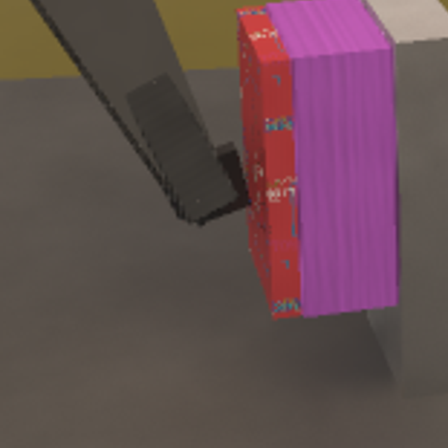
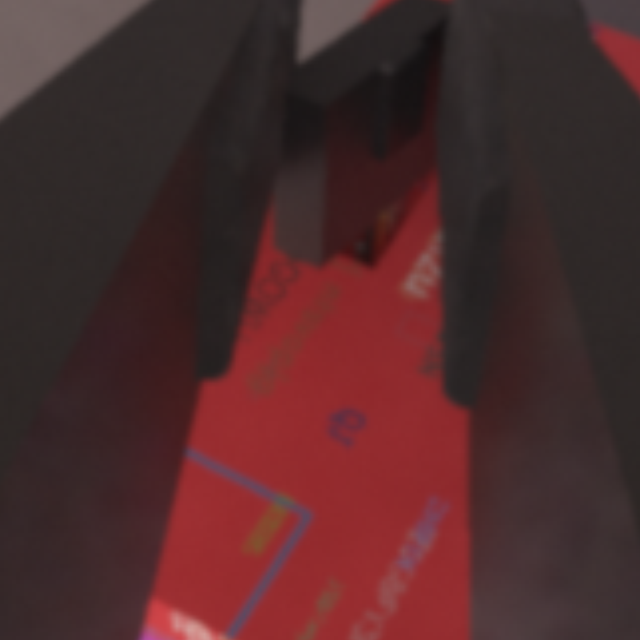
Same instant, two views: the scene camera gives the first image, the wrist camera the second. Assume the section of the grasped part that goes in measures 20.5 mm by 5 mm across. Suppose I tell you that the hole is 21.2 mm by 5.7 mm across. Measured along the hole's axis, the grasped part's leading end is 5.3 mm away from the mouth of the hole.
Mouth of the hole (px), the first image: (260, 197)
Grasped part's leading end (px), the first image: (242, 173)
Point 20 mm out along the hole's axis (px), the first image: (194, 205)
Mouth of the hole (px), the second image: (396, 185)
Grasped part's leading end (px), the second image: (361, 206)
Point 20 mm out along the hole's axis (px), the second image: (420, 32)
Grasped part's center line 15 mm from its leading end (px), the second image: (370, 62)
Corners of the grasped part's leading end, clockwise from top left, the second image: (272, 251), (396, 147), (441, 164), (320, 273)
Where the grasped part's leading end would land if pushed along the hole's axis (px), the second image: (356, 243)
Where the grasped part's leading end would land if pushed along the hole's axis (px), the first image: (259, 171)
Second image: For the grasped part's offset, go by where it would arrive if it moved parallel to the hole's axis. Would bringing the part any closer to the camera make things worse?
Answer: Yes
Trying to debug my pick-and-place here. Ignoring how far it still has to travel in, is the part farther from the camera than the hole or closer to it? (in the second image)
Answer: Closer
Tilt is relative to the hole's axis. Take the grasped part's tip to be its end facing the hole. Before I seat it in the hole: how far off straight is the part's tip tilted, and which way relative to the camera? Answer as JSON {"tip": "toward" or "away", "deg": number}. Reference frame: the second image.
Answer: {"tip": "toward", "deg": 13}
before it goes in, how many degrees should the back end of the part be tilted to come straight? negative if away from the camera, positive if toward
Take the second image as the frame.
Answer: +13°
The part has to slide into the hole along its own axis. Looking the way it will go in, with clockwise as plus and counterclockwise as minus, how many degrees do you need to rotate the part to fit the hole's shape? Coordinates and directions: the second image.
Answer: -6°
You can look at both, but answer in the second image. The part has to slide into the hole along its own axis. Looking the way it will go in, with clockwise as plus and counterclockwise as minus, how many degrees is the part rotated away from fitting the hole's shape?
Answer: +6°
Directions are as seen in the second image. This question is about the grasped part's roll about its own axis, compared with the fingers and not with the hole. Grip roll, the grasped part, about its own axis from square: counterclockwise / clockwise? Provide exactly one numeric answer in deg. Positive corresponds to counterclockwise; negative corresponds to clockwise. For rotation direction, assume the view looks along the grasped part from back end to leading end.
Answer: -29
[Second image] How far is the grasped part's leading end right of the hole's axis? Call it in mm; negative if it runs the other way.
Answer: -3.0
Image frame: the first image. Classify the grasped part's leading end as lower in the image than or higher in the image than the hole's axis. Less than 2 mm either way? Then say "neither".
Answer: Higher
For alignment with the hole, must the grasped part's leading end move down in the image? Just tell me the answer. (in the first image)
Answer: Yes
